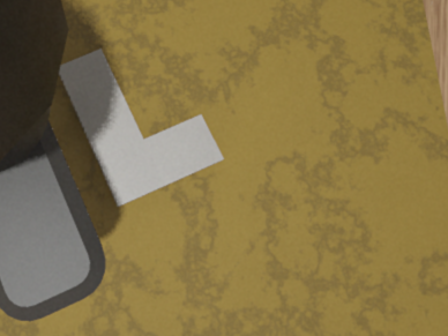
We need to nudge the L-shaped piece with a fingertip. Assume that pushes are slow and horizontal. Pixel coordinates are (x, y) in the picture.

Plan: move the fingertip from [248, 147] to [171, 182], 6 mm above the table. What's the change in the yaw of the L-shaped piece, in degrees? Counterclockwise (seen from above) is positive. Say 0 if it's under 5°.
-20
